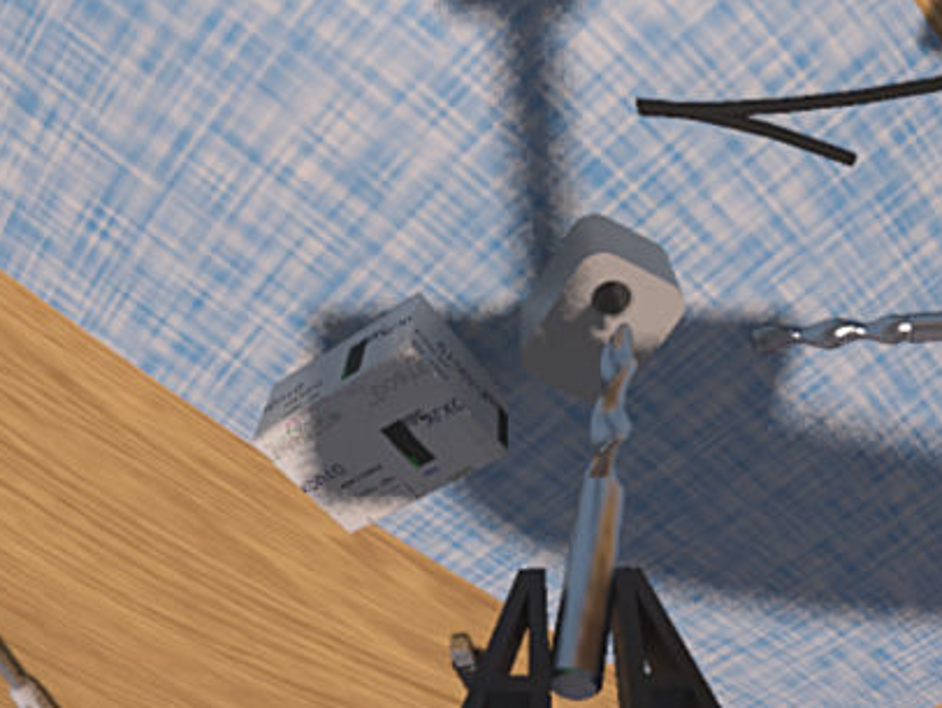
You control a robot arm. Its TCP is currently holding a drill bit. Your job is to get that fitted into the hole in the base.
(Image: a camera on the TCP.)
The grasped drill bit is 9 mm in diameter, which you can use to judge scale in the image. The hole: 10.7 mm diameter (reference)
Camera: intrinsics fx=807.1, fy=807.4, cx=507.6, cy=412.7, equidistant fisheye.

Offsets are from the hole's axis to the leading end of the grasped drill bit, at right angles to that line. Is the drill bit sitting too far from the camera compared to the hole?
No
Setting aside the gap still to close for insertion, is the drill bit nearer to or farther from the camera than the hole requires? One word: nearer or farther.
nearer
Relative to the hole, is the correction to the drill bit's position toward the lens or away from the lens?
Away from the lens
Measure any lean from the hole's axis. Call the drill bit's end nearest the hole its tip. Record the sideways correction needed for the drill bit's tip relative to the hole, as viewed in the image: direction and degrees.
Left, 10°
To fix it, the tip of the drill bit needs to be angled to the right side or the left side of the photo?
It needs to be angled to the left side.
